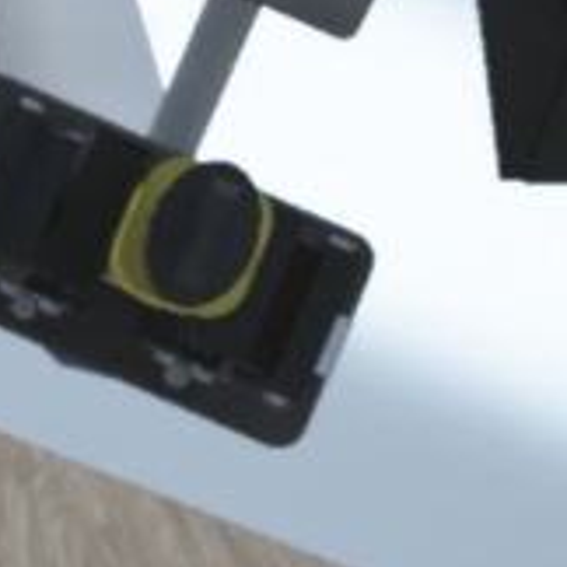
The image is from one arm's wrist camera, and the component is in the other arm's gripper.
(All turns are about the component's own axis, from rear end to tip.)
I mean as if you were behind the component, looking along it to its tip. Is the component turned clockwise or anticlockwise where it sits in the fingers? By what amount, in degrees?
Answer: Clockwise, 2°
